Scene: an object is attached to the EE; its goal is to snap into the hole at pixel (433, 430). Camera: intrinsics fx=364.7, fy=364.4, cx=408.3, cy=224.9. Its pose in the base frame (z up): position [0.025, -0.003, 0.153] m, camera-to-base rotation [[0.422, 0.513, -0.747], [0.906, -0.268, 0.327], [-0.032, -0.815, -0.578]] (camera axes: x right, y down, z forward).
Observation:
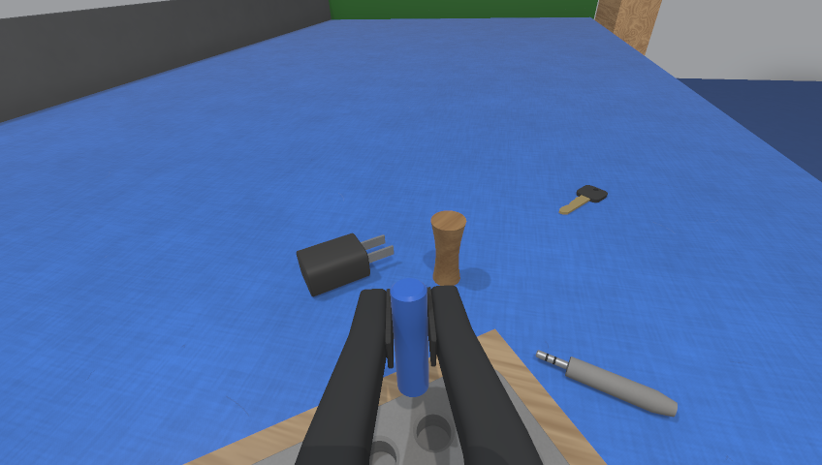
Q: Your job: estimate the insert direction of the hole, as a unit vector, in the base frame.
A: [0.00, 0.00, -1.00]
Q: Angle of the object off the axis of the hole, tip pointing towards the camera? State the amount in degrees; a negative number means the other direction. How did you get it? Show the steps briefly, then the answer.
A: Tip at [413, 385]
30 mm back along its center line: [409, 315]
If it were straight, that would be at [410, 326]
The difference has a component of 11.6 px away from the camera
At about 2.74 px/mm, that's 11.6 / 2.74 = 4.2 mm
Its back end leans asin(4.2 / 30) = 8° that way, so its tip points towards the camera
=> 8
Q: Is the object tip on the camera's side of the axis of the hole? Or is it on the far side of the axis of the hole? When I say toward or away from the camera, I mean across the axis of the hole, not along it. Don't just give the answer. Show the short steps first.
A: Tip at [413, 385], hole at [433, 430]
Gap along the axis ≈ 14.3 mm
Pushed straight in, it lands at [414, 408]
Its miss has a component of 22.0 px away from the camera
Scale that way ≈ 2.93 px/mm
Offset = 22.0 / 2.93 = 7.5 mm
=> far side
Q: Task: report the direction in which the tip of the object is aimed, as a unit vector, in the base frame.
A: [0.13, -0.05, -0.99]
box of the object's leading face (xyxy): [400, 374, 426, 396]
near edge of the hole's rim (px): [434, 448]
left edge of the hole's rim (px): [416, 429]
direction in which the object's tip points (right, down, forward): [0.04, 0.89, 0.46]
